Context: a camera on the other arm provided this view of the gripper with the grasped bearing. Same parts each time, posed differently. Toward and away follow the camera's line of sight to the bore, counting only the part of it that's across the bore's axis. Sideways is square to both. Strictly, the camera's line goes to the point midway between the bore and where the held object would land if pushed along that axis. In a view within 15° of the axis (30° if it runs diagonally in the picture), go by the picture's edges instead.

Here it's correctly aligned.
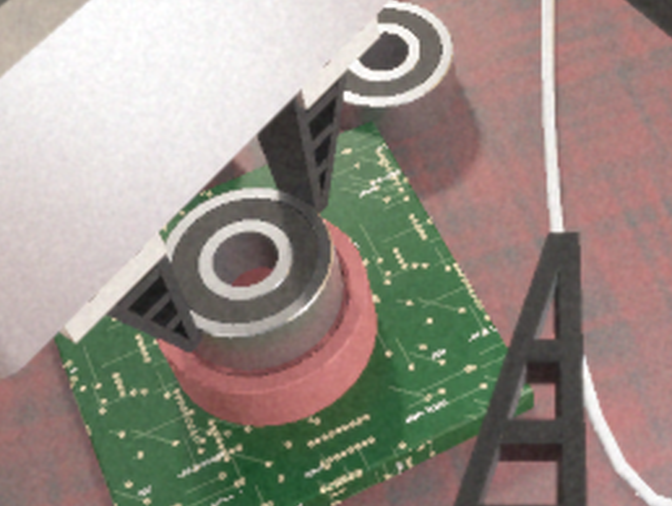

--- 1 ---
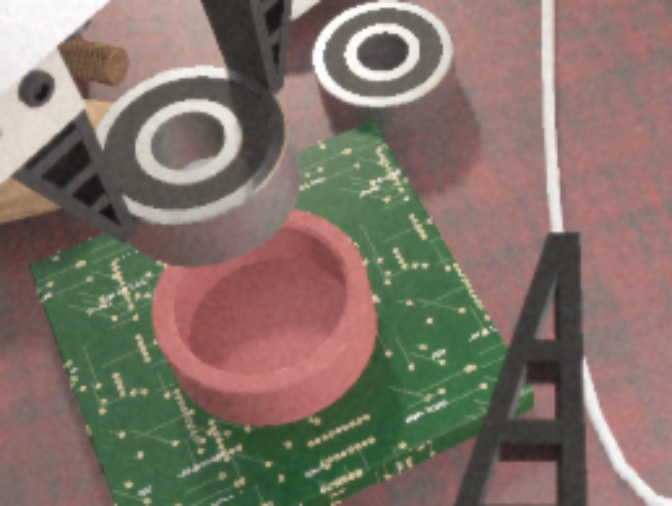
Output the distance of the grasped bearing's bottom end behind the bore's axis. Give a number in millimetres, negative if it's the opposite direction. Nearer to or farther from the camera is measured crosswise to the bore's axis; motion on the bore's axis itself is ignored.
+2

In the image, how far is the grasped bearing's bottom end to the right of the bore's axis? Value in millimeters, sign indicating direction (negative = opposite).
-1

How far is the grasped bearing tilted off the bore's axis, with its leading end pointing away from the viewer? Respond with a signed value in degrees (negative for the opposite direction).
0
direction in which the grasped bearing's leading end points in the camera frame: [0.05, 0.56, 0.83]

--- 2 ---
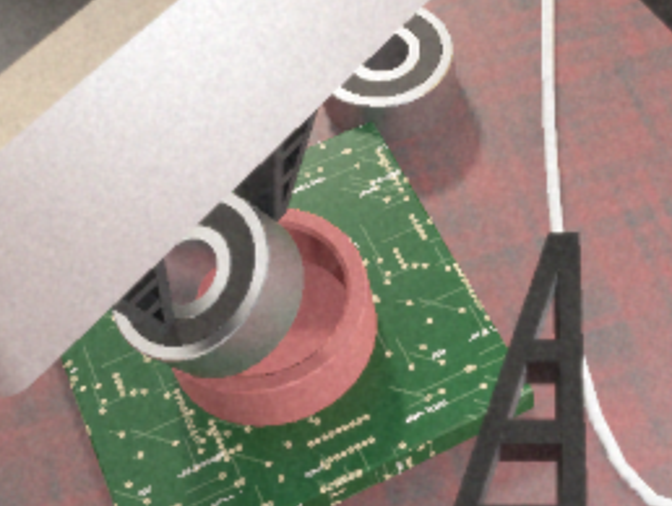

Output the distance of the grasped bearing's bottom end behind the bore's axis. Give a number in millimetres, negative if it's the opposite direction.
-2

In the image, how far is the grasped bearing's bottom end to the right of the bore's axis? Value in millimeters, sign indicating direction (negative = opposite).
-5

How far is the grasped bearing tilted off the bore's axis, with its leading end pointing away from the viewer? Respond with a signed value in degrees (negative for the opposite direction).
+3
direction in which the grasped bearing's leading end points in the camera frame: [0.35, 0.35, 0.87]

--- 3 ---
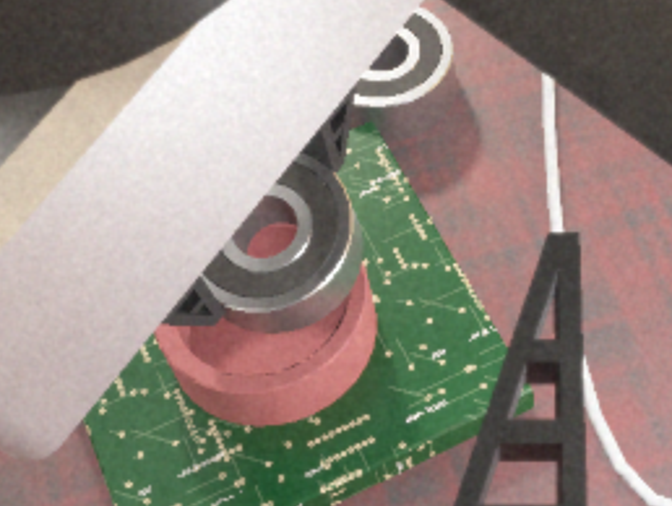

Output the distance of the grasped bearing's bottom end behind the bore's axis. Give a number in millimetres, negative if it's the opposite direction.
+3

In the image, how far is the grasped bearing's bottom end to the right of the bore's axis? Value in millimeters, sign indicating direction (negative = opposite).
+5

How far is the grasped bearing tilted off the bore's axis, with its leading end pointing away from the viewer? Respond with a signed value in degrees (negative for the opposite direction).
+10
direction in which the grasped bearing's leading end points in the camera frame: [0.05, 0.38, 0.92]

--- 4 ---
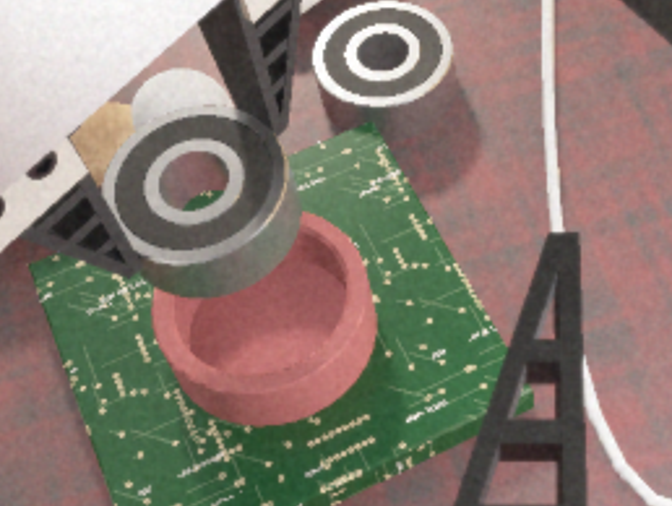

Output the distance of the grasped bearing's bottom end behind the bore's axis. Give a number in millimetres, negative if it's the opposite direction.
+5

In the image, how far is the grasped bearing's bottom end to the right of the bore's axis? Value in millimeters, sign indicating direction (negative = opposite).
-2

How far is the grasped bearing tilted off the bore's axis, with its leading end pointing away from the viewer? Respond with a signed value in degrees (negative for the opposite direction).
+3
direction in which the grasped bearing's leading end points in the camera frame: [0.06, 0.50, 0.86]

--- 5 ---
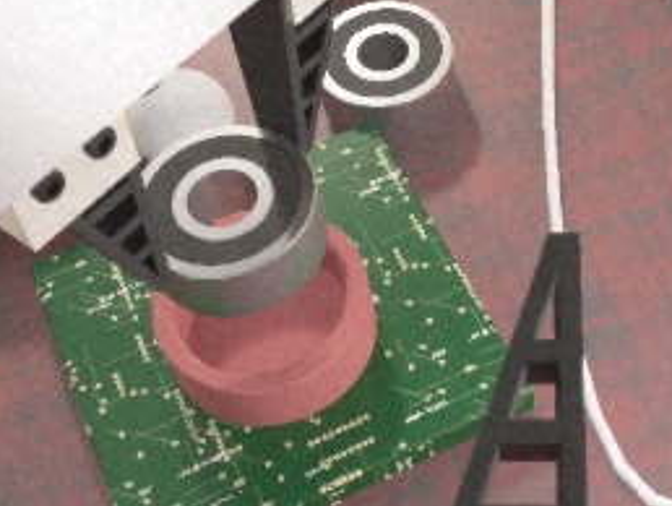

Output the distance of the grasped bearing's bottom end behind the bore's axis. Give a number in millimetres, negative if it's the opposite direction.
0

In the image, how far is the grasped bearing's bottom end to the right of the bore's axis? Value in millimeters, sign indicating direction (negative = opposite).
0

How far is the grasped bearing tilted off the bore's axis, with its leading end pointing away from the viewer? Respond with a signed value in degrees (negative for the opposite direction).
0
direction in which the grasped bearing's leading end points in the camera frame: [0.05, 0.56, 0.83]

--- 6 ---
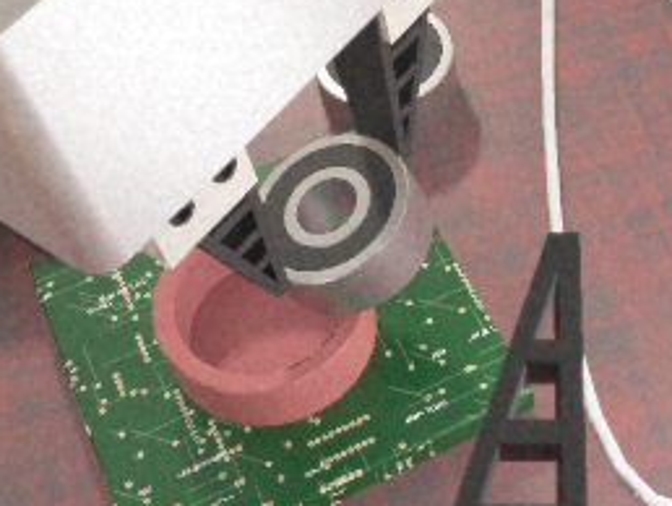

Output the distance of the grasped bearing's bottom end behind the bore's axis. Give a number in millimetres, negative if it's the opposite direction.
+2

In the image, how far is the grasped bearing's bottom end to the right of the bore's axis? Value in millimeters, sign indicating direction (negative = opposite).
+18
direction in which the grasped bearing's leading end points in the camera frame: [0.32, 0.50, 0.81]

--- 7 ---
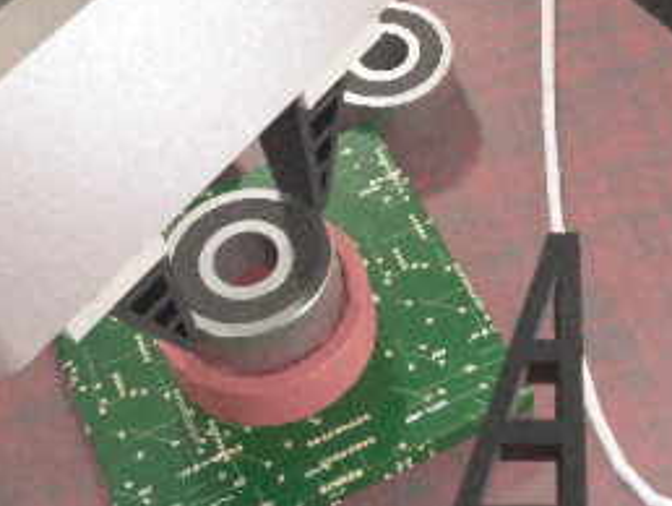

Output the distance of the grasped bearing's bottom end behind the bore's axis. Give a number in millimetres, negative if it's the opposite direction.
0

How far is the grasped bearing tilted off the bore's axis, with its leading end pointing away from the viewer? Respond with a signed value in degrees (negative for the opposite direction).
0
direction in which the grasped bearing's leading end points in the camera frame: [0.04, 0.56, 0.83]
